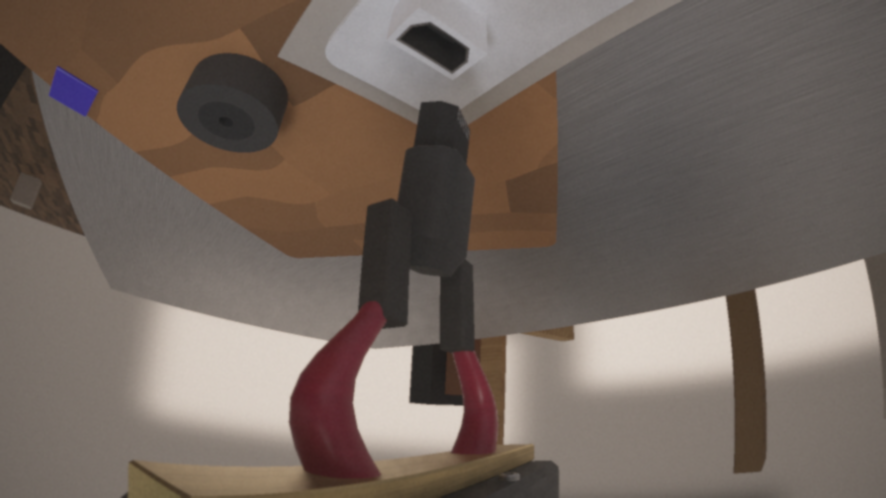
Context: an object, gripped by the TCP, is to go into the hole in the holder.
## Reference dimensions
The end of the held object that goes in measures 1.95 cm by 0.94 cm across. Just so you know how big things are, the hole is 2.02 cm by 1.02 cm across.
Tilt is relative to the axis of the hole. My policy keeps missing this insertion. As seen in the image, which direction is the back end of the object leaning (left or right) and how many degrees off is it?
Left, 3.7 degrees
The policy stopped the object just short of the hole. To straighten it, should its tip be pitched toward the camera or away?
Its tip should be pitched away from the camera.
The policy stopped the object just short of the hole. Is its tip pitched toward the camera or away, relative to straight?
Its tip is pitched toward the camera.
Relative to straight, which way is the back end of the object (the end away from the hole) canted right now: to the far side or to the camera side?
Far side
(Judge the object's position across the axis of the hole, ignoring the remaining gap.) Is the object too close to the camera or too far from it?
Too far
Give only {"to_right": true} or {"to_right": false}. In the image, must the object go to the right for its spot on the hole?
{"to_right": false}
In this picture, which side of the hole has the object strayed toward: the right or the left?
It has strayed toward the right.
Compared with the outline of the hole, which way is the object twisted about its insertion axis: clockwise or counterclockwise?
It's twisted clockwise.
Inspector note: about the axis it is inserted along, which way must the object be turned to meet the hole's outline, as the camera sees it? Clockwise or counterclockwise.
counterclockwise
